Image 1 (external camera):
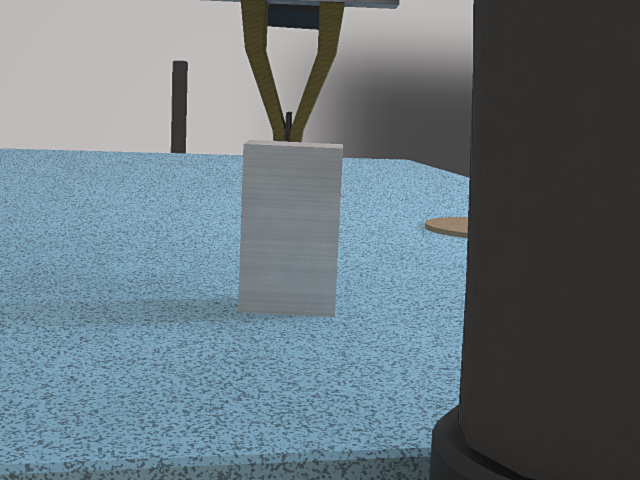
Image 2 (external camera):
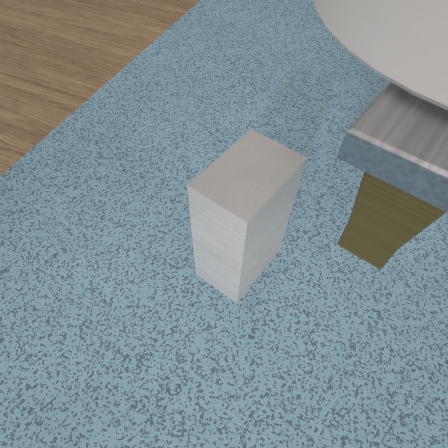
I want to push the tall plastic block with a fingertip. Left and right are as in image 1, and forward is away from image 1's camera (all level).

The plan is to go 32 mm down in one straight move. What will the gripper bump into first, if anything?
Nothing
